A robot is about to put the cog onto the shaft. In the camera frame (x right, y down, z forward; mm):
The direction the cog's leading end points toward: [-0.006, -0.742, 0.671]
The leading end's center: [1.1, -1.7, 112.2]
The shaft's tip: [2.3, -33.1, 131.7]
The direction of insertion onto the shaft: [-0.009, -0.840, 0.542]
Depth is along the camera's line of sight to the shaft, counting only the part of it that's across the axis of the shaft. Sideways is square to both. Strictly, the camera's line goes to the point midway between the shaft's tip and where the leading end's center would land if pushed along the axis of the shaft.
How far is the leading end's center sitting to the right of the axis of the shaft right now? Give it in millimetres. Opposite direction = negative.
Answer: -1.6
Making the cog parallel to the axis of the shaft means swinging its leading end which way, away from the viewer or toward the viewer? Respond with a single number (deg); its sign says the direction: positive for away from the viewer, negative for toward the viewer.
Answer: -9.3
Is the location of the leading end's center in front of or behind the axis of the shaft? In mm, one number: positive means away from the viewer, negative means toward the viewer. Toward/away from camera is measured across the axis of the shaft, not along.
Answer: 0.6
